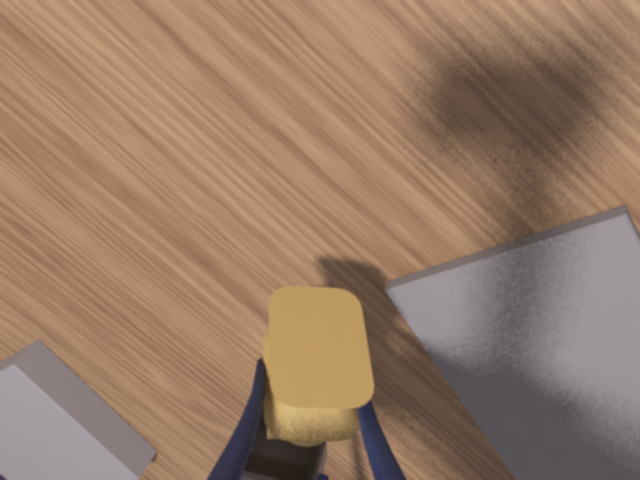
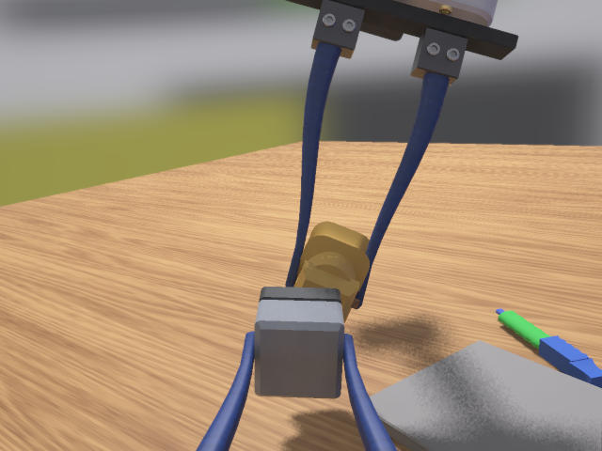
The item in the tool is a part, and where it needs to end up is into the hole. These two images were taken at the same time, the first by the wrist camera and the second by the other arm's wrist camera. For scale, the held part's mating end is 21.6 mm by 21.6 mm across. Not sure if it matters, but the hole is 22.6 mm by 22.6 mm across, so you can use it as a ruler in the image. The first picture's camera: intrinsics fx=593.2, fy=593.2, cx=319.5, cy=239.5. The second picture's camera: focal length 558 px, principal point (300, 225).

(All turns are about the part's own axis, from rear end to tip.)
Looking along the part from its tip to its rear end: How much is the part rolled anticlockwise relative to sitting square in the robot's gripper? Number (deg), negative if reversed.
-5
